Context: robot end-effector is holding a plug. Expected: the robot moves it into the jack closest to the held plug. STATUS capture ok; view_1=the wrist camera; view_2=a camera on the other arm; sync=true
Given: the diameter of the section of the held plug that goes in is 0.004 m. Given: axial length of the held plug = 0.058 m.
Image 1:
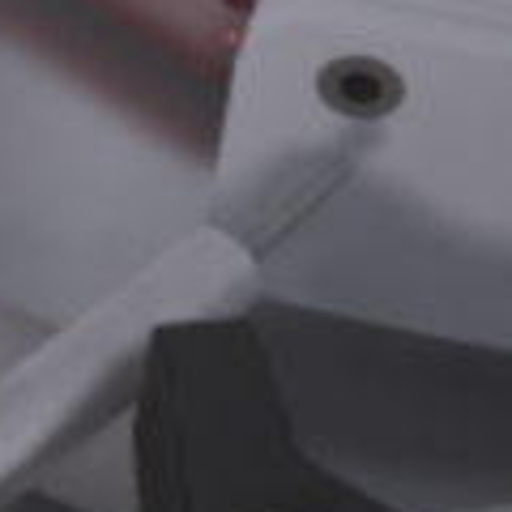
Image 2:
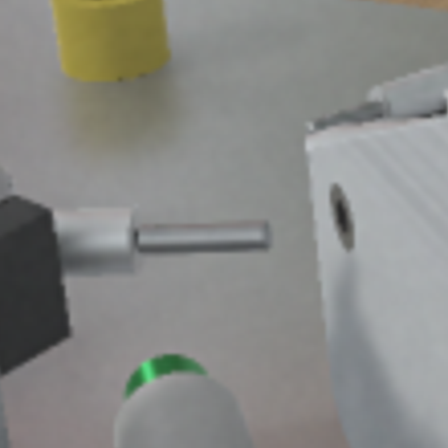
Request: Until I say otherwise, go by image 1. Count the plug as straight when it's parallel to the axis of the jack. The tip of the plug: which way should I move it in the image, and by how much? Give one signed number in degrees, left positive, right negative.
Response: 26°
